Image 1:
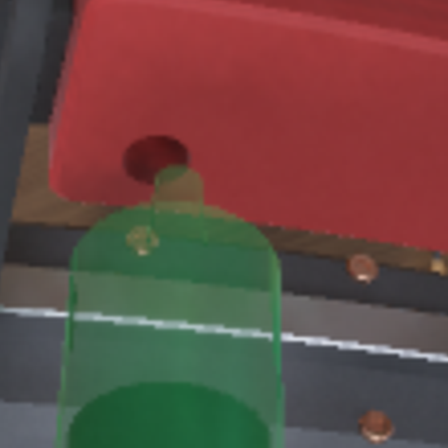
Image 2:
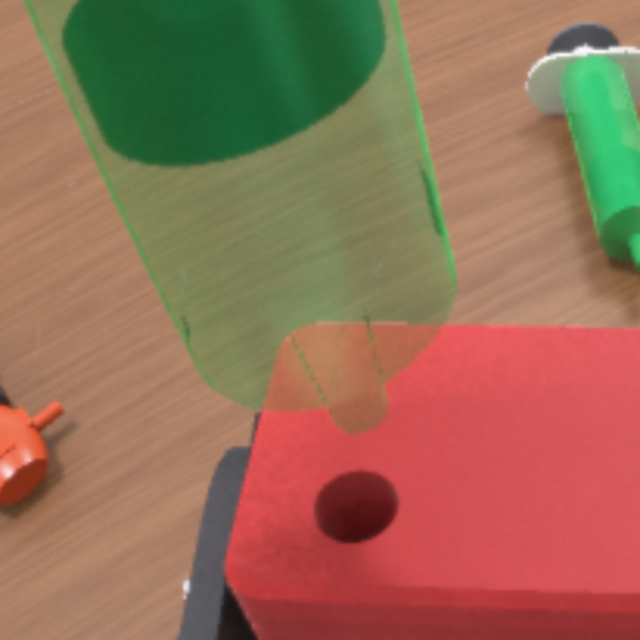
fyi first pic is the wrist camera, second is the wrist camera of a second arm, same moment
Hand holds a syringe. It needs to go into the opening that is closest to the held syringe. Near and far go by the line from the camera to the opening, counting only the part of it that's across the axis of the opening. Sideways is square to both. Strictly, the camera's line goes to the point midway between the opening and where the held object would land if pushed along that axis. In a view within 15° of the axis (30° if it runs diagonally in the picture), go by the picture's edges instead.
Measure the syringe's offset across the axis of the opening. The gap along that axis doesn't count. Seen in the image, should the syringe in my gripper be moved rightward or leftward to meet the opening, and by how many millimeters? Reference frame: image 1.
Leftward, 2.0 mm
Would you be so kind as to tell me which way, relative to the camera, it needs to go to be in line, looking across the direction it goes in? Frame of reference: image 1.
Away from the camera
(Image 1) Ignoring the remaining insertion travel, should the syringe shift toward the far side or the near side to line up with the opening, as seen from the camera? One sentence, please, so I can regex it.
It should shift toward the far side.
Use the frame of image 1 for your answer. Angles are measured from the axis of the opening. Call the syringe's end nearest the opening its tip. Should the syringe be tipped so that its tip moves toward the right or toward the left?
Its tip should move toward the left.
